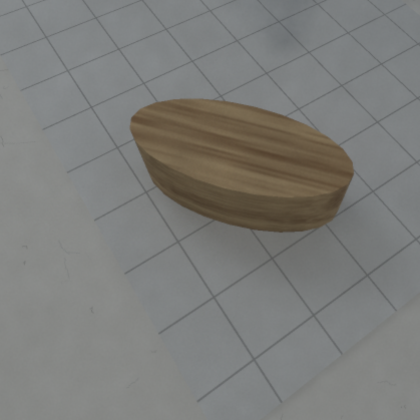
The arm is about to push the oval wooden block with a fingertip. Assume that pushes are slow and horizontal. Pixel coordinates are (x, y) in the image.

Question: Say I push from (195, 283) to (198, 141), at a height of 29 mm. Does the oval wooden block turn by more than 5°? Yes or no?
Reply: Yes
